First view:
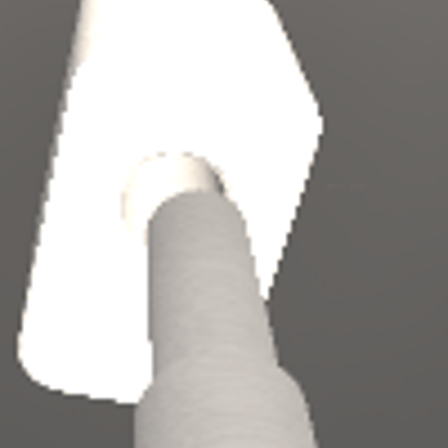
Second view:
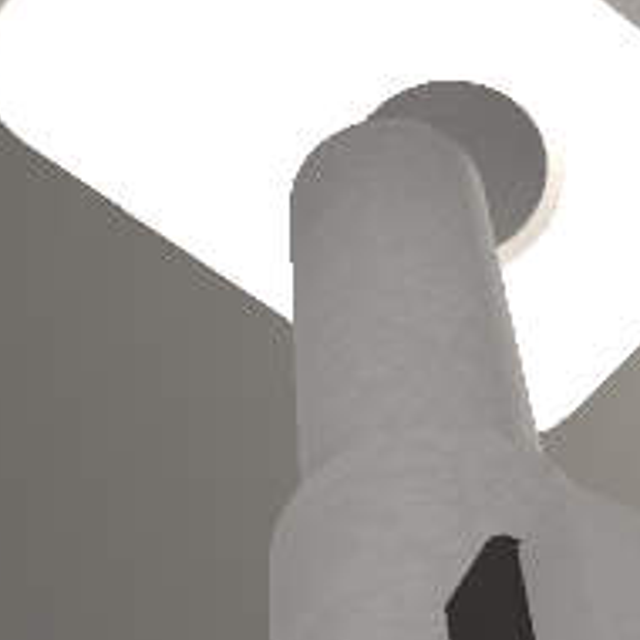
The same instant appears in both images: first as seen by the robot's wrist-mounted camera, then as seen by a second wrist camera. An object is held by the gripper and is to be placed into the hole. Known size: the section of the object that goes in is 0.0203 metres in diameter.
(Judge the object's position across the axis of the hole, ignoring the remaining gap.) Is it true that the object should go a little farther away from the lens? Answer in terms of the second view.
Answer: No

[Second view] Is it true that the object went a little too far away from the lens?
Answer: Yes
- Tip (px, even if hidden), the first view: (196, 231)
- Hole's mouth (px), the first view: (173, 209)
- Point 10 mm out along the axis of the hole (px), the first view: (176, 231)
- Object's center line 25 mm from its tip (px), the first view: (204, 294)
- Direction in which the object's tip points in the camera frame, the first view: [0.00, -0.50, 0.87]
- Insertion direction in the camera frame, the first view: [0.00, -0.50, 0.86]
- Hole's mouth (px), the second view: (447, 180)
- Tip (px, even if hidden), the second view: (385, 198)
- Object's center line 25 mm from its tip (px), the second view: (400, 318)
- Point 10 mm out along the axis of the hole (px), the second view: (455, 225)
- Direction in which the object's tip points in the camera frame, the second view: [0.00, -0.50, 0.87]
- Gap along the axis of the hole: 0.2 mm
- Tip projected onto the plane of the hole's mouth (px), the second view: (384, 197)
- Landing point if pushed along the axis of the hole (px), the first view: (196, 231)

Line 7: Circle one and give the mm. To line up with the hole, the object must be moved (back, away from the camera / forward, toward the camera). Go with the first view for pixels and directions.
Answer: Forward, toward the camera, 5.4 mm

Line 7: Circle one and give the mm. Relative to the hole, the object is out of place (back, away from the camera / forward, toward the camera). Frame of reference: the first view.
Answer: Back, away from the camera, 5.4 mm
